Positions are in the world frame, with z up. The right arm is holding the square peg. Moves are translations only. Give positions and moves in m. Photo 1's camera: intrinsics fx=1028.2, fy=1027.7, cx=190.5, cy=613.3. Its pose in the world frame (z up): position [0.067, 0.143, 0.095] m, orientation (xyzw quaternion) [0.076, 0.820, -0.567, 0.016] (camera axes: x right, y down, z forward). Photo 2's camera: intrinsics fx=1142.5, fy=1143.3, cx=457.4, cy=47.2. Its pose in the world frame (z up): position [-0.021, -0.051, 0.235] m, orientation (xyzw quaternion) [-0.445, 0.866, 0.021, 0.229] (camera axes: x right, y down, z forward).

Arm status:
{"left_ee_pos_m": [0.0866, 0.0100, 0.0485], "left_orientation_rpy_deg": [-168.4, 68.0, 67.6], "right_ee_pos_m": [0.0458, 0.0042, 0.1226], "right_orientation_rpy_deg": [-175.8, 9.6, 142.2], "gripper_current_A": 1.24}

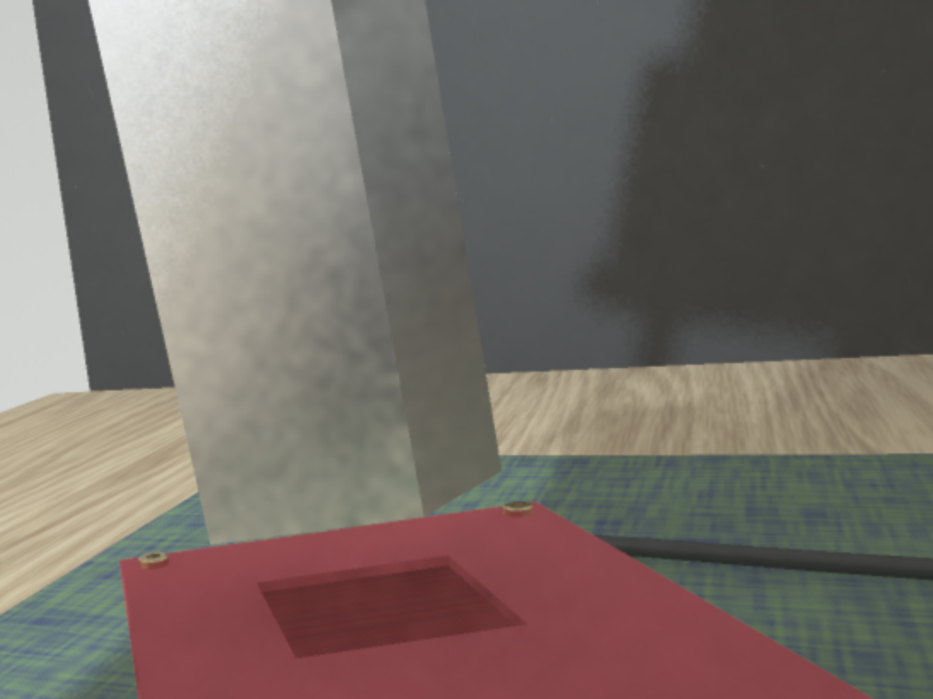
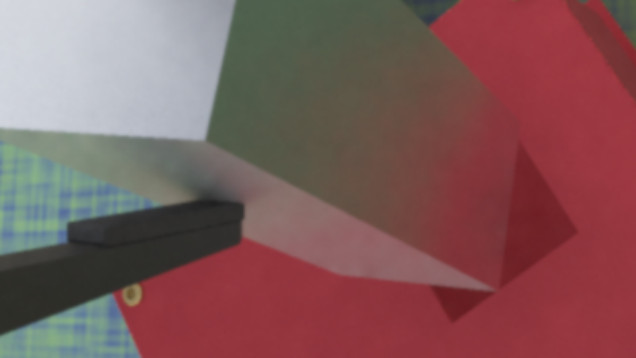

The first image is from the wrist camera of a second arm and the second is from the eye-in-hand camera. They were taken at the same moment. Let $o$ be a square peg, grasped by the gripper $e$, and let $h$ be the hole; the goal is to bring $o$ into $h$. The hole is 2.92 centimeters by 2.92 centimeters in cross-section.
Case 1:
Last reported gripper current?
1.24 A

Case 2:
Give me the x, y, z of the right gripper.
[0.0458, 0.0042, 0.1226]

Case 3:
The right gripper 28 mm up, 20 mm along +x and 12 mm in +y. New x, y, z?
[0.0658, 0.0162, 0.1506]

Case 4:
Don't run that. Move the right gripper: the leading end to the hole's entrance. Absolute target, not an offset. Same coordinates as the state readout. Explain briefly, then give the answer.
Now at [0.0458, 0.0042, 0.1226]
Move by [-0.0022, -0.0007, -0.0138]
x: 0.0458 - 0.0022 = 0.0436
y: 0.0042 - 0.0007 = 0.0035
z: 0.1226 - 0.0138 = 0.1088
Answer: [0.0436, 0.0035, 0.1088]
